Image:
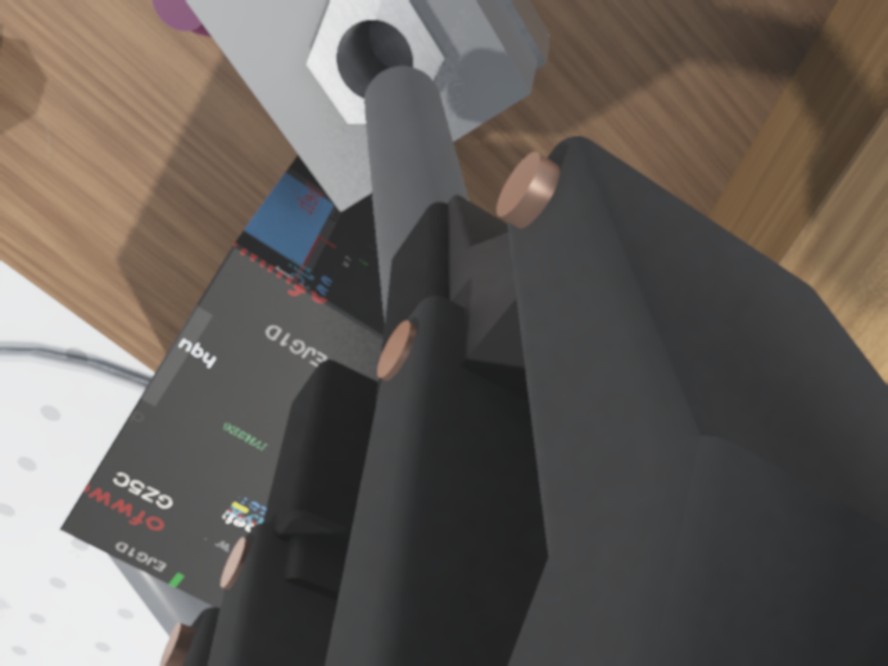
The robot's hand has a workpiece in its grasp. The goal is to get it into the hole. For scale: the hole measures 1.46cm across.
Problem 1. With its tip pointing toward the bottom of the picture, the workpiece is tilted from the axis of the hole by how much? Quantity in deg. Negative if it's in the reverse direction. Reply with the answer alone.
-11

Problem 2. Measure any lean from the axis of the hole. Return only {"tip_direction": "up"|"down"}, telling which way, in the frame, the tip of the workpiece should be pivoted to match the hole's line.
{"tip_direction": "down"}

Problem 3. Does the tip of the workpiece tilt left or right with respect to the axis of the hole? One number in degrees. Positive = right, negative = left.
-15

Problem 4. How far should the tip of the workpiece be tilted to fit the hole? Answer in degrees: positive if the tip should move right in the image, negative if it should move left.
+15°

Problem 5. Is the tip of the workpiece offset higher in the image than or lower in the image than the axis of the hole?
Lower

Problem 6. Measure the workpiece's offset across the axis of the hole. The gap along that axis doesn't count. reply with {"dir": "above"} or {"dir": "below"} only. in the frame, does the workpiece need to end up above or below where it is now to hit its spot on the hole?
{"dir": "above"}
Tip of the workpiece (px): (402, 103)
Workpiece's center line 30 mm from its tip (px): (419, 194)
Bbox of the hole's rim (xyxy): [335, 19, 413, 101]
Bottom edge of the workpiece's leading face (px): (403, 139)
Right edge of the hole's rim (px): (413, 62)
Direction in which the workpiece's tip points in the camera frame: [-0.12, -0.65, 0.75]
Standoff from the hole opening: 11.8 mm
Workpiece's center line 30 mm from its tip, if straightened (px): (362, 156)
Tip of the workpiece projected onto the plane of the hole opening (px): (414, 88)
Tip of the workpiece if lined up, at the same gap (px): (359, 75)
